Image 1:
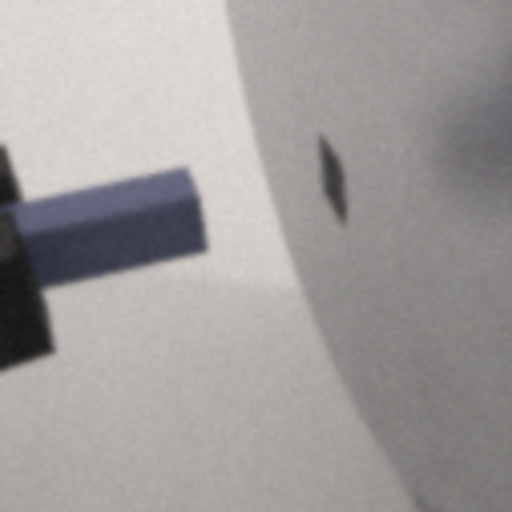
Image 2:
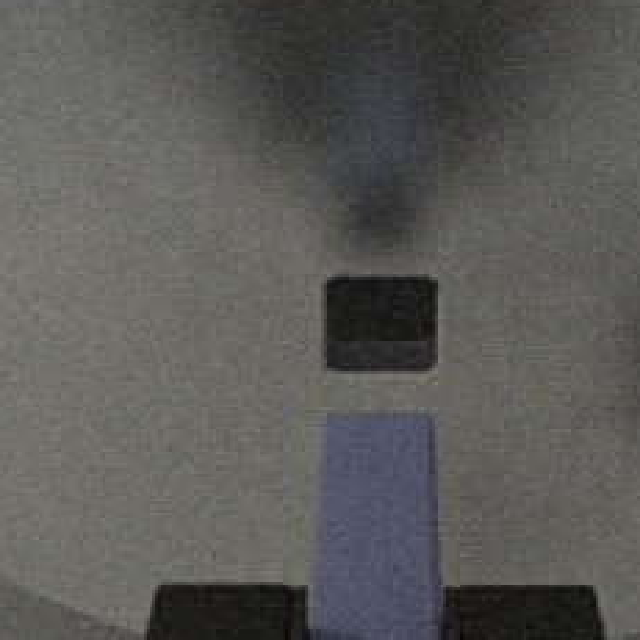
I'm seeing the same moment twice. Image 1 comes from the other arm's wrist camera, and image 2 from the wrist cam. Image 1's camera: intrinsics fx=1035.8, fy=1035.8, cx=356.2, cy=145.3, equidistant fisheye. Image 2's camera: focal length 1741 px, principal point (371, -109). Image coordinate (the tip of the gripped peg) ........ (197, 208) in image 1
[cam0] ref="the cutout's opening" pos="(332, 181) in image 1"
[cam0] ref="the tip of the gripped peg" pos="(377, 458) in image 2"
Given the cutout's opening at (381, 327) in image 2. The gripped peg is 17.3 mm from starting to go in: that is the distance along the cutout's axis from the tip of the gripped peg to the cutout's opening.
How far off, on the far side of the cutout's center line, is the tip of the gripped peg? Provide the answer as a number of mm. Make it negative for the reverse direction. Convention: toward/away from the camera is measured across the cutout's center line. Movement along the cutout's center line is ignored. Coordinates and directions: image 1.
+0.1
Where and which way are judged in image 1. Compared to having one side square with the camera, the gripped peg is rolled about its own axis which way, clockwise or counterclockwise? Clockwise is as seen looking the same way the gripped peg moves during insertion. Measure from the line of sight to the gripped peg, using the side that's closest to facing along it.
clockwise
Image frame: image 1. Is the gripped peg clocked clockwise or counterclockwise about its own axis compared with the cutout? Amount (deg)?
0.0°
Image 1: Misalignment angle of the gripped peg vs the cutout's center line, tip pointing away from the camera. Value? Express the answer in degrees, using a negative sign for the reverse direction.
-0.2
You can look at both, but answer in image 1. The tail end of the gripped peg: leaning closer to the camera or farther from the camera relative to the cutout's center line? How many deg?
farther, 0.2°
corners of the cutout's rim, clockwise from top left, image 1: (318, 131), (342, 166), (347, 231), (323, 194)
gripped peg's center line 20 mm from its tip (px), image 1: (38, 244)
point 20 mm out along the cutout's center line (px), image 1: (177, 216)
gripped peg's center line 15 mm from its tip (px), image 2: (376, 604)
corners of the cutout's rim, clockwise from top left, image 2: (324, 278), (438, 279), (437, 375), (325, 374)
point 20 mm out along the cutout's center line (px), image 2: (381, 485)
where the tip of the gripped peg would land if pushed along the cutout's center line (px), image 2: (378, 324)
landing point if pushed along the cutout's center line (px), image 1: (331, 178)
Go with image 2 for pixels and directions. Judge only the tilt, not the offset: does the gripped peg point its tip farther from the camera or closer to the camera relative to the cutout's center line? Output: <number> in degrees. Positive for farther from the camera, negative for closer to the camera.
0.0
